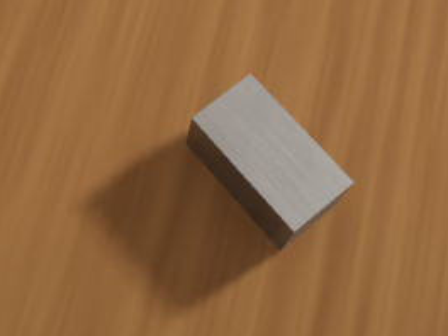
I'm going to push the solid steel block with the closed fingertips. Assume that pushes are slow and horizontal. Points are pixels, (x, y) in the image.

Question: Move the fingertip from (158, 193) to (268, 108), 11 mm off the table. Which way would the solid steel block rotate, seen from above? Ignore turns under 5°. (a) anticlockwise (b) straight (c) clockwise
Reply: c
